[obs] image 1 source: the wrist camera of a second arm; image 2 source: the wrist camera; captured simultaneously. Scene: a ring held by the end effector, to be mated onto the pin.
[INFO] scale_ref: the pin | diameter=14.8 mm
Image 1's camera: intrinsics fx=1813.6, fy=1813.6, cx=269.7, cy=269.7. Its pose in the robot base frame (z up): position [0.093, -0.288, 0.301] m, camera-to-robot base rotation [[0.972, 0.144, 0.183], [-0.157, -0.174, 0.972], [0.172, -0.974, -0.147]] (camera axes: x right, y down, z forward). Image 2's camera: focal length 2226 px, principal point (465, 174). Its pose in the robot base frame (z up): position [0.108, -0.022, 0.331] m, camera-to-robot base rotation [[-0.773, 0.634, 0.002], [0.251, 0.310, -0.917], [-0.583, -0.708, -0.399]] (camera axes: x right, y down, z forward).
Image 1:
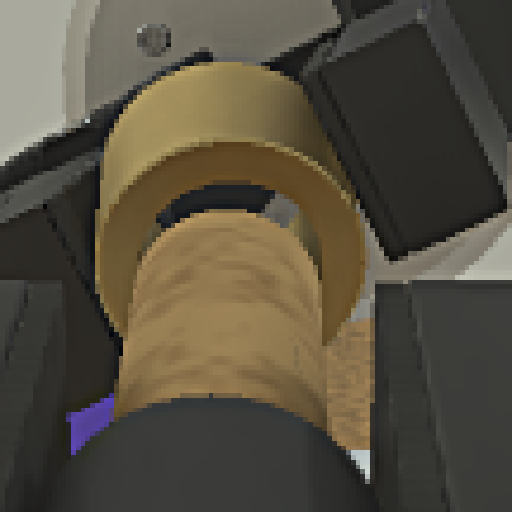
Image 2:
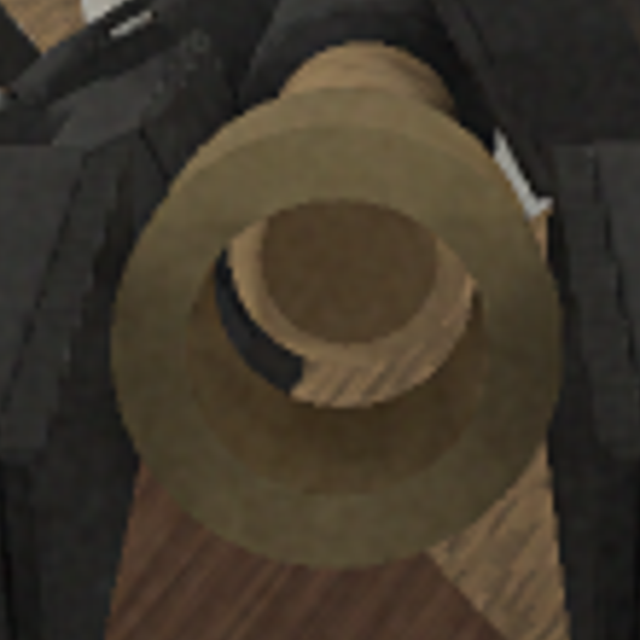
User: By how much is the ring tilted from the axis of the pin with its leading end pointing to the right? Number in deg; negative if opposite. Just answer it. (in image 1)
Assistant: 3.1
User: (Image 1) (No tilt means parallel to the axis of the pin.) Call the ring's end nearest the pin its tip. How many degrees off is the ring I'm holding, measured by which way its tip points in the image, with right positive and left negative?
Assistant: 3.1°
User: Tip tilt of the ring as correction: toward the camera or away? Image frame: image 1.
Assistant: As correction, the tip should be tilted 3.0° toward the camera.
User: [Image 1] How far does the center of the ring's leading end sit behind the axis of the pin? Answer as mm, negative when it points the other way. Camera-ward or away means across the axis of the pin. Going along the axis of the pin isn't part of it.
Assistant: 0
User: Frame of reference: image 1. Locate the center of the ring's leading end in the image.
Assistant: (231, 266)
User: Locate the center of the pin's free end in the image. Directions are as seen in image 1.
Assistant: (227, 287)
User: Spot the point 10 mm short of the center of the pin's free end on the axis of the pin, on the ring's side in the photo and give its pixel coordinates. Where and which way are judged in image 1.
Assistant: (230, 242)
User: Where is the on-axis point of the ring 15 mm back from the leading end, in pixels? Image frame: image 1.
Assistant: (225, 195)
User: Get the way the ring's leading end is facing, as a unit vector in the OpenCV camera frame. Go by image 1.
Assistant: [0.05, 0.43, -0.90]
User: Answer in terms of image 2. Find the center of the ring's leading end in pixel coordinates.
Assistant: (343, 279)
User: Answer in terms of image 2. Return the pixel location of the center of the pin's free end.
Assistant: (349, 259)
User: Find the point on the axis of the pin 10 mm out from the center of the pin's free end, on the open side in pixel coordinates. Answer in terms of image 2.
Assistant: (343, 302)
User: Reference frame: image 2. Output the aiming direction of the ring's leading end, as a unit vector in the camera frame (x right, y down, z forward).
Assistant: [-0.04, -0.14, 0.99]
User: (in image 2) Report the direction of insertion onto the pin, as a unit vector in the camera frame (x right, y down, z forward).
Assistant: [-0.02, -0.21, 0.98]
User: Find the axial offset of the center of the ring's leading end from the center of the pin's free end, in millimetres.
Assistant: 5 mm
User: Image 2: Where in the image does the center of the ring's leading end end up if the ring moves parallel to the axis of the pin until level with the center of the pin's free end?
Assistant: (346, 260)
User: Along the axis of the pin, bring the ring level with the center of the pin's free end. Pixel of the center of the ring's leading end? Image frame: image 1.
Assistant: (230, 287)
